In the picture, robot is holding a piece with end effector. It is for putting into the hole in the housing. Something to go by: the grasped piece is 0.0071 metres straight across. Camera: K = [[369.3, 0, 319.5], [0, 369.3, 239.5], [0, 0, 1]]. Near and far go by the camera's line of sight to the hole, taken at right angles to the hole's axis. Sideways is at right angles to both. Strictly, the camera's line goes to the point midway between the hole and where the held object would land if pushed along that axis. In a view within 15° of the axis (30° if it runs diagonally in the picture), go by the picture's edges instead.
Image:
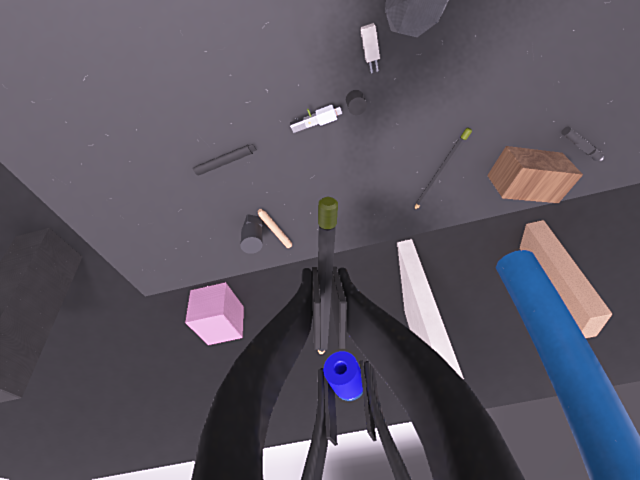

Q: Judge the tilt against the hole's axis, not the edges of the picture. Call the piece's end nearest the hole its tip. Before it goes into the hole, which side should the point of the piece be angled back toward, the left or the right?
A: It should be angled back toward the right.
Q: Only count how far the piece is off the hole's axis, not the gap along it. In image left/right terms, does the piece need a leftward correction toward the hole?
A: No
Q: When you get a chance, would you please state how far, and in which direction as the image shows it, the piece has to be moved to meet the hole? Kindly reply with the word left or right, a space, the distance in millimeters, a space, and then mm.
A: right 5.6 mm
